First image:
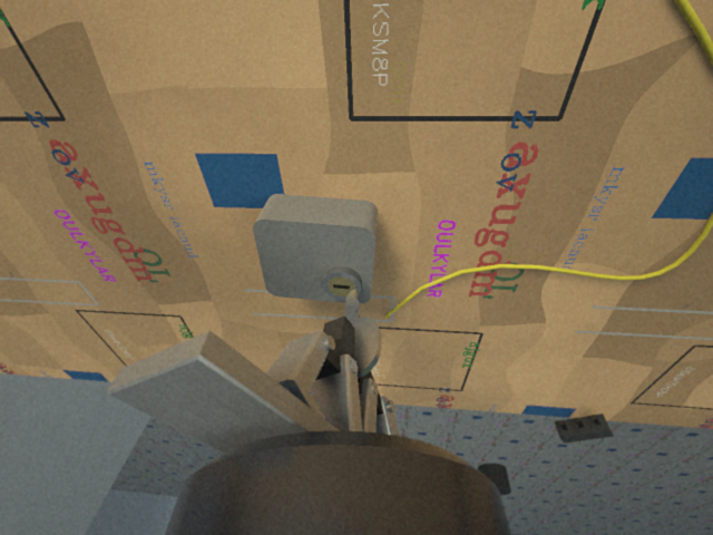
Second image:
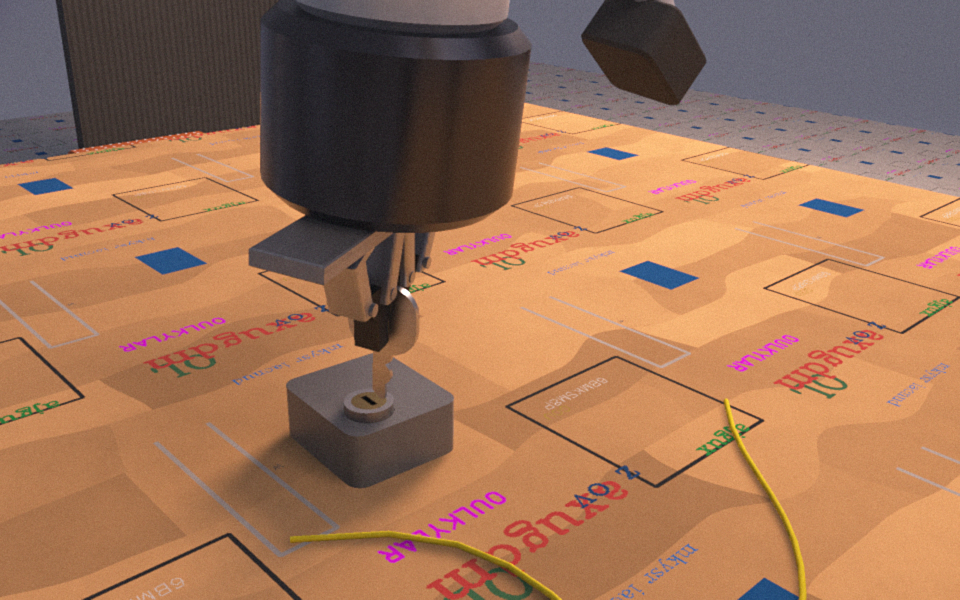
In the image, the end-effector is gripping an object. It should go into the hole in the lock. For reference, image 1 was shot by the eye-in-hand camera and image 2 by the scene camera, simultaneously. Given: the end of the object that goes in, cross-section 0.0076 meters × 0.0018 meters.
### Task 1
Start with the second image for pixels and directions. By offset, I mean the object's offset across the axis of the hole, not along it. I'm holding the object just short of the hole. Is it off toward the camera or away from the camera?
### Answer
It's off toward the camera.
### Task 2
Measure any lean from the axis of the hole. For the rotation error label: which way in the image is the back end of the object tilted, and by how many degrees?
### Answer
Right, 2°
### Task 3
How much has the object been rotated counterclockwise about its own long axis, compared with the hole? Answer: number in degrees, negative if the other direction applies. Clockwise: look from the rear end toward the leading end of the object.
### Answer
31
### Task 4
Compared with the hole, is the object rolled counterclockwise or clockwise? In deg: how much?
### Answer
31° counterclockwise
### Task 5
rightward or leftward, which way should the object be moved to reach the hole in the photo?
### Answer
leftward
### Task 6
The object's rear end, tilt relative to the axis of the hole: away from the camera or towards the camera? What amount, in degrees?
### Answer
1° towards
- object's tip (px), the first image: (354, 290)
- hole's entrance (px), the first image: (341, 286)
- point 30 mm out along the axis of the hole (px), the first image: (332, 337)
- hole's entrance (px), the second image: (368, 400)
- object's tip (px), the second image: (382, 397)
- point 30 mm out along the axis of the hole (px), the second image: (366, 329)
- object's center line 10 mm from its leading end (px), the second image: (382, 373)
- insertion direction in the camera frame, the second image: [-0.02, 0.92, 0.39]
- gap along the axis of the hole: 4 mm
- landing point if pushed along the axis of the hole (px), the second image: (383, 406)
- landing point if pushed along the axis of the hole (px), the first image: (355, 285)
